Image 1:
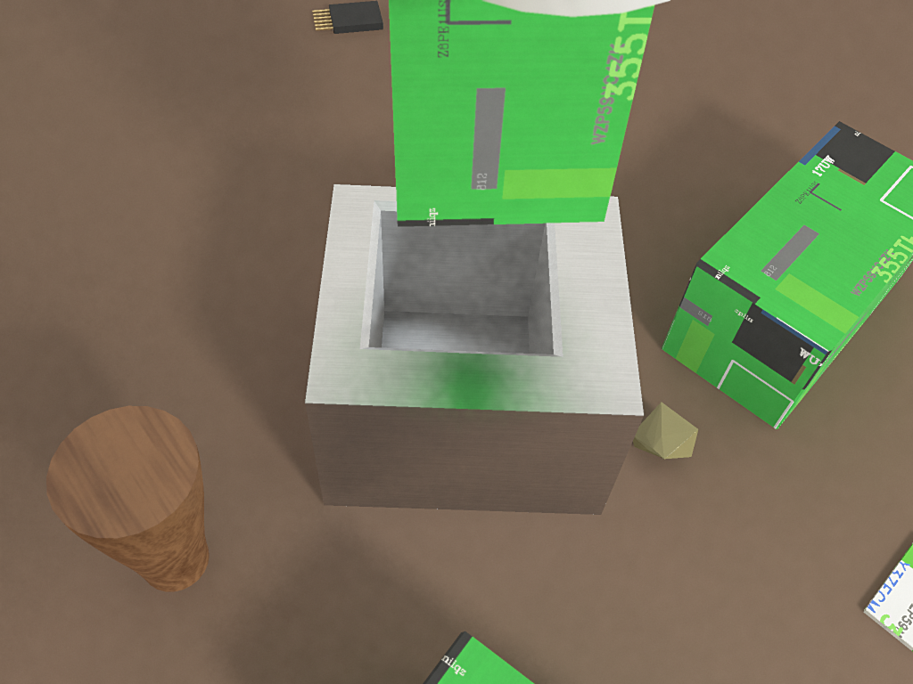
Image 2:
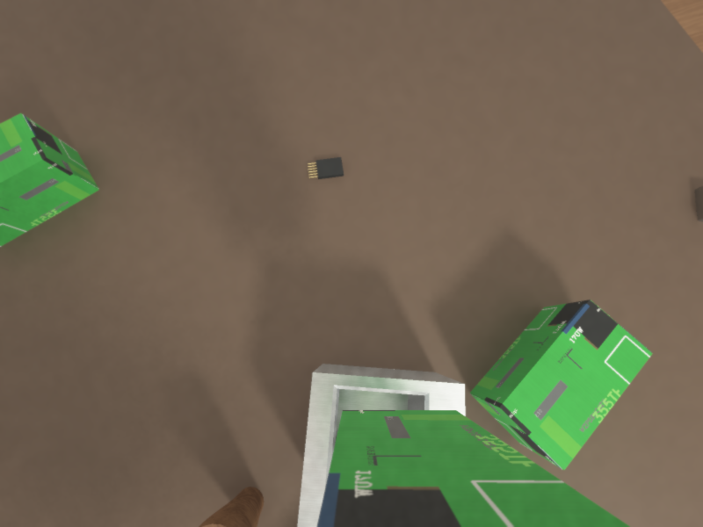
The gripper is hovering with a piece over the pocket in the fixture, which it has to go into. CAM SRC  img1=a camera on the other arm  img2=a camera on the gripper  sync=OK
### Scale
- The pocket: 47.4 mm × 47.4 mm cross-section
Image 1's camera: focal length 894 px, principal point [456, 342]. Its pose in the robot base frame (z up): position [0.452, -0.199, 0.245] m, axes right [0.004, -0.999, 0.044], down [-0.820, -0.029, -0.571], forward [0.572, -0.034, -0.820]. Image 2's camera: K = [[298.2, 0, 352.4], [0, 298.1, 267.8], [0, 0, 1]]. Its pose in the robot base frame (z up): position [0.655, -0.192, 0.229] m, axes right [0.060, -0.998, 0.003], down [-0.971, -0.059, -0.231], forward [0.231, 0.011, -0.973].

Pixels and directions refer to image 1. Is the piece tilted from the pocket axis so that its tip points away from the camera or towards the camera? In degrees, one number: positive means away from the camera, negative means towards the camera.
-1
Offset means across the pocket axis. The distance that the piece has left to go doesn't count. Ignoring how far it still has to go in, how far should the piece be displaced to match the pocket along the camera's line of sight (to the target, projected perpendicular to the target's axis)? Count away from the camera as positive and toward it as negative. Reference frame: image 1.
-2.2 mm
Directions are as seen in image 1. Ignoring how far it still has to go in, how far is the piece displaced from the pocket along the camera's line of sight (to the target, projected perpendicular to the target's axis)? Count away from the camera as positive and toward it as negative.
+2.2 mm
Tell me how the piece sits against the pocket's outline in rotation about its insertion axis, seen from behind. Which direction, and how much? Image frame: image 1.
Counterclockwise, 4 degrees
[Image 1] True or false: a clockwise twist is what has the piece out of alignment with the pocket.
False
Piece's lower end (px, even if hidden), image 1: [492, 154]
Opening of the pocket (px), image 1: [463, 274]
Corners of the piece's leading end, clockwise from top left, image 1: [396, 95], [573, 92], [600, 221], [400, 226]
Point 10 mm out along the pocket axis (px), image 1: [464, 249]
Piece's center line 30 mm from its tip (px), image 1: [501, 44]
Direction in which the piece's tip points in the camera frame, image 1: [-0.03, 0.58, 0.81]
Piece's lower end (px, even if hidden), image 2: [401, 474]
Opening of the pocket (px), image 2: [378, 441]
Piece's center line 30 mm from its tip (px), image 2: [416, 518]
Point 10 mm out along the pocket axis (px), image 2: [380, 448]
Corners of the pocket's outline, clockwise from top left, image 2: [336, 389], [425, 396], [424, 498], [328, 490]
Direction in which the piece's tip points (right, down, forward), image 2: [0.01, 0.25, 0.97]
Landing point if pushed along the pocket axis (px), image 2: [388, 438]
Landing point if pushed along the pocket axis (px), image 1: [480, 269]
